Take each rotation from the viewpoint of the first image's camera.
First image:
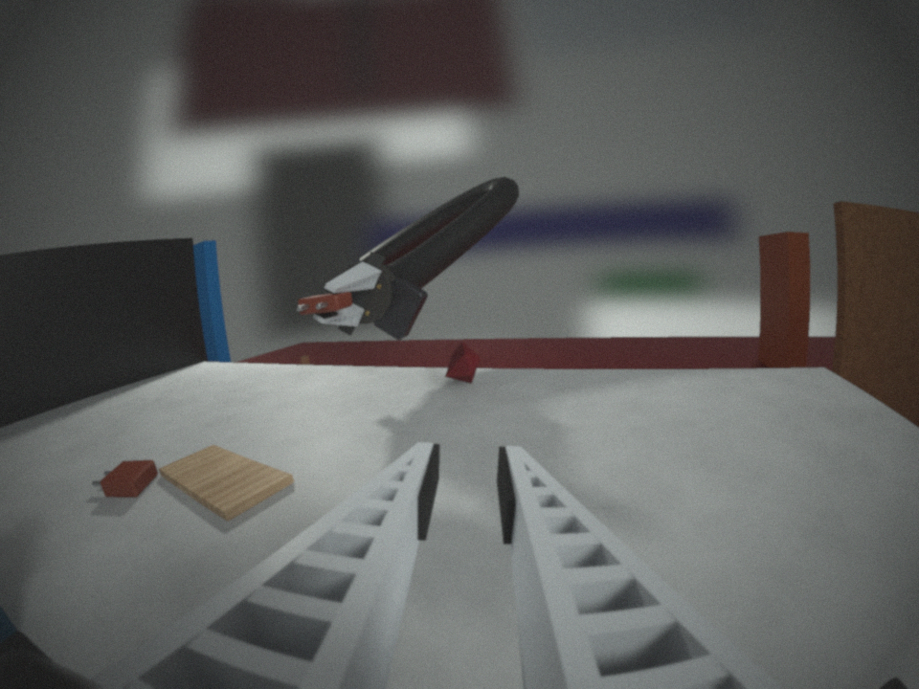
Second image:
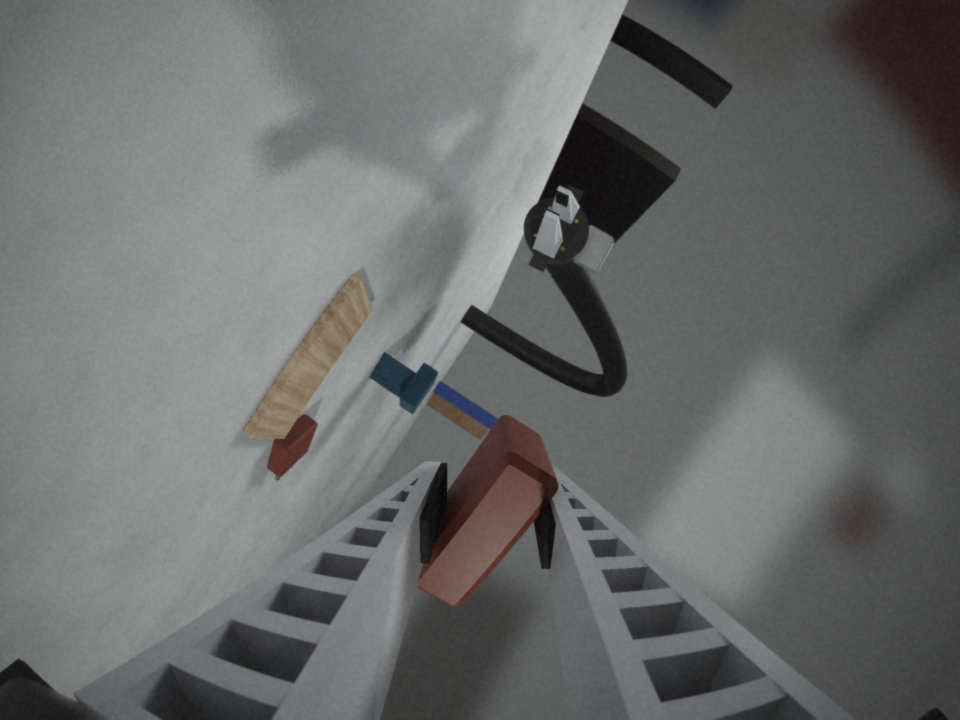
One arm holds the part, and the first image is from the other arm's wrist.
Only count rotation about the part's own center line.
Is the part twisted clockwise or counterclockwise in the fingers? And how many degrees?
31° counterclockwise
